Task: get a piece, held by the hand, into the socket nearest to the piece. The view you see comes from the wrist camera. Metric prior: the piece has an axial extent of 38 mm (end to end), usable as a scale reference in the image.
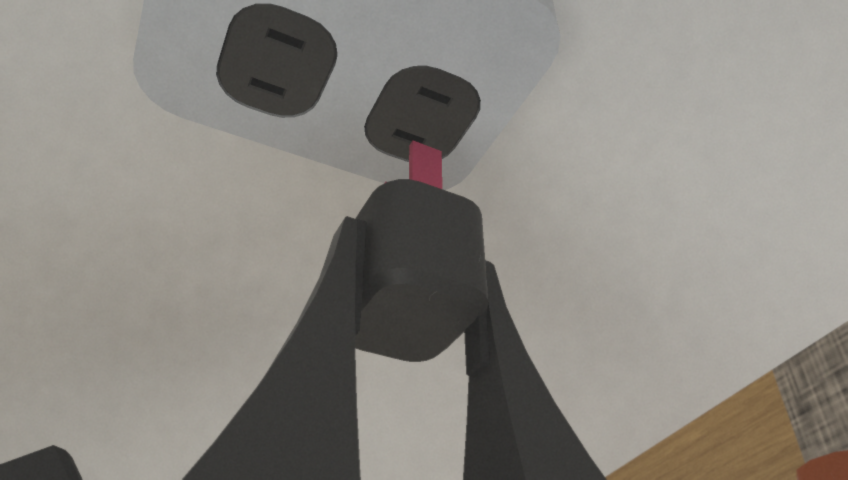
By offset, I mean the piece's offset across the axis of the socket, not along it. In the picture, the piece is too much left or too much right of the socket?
Too much left
